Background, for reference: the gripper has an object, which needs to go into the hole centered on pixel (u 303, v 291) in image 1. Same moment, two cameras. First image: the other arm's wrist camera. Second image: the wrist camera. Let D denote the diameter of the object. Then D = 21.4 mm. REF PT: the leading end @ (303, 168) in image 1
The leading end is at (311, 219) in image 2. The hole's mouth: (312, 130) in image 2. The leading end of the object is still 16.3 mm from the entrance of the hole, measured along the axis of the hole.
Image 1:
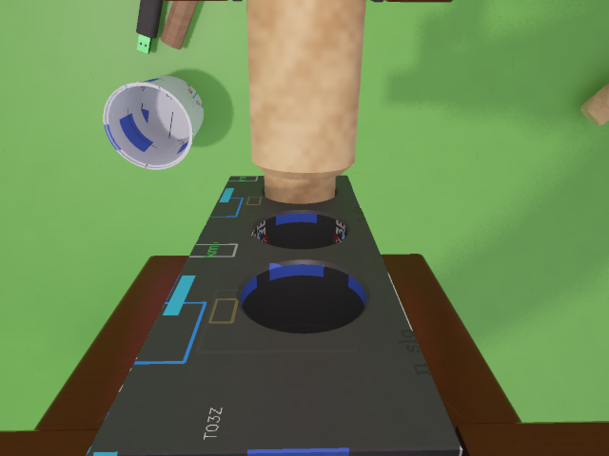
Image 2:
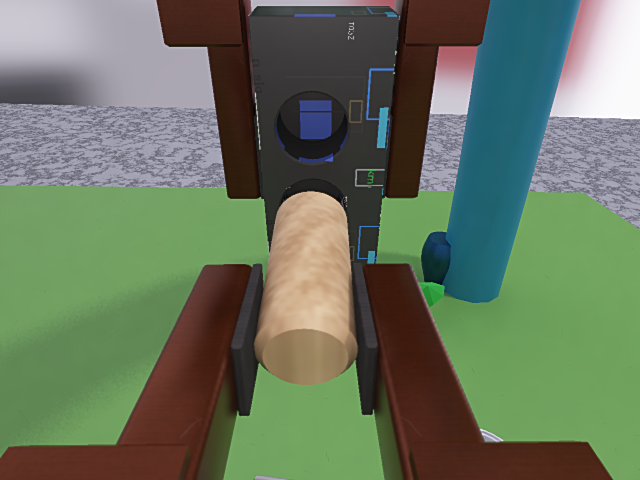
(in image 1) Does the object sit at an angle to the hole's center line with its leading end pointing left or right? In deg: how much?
1 deg left
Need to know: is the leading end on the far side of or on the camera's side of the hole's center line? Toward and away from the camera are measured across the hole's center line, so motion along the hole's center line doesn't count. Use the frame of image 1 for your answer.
far side
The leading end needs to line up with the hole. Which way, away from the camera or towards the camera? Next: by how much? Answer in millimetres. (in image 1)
22.0 mm towards
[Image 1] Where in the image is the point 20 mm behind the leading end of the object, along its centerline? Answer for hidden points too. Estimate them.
(304, 66)
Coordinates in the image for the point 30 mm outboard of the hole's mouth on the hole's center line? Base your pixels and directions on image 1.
(303, 117)
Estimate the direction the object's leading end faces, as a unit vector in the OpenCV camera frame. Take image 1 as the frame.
[-0.02, 0.92, 0.40]
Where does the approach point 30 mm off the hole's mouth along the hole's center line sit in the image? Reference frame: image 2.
(311, 173)
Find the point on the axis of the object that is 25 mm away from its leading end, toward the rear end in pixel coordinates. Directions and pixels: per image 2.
(309, 272)
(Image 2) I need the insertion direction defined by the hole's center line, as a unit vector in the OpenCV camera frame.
[-0.01, -0.57, 0.82]
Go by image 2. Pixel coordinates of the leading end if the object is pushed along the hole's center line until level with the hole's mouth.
(311, 193)
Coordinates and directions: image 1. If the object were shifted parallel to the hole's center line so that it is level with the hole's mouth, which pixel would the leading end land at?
(302, 238)
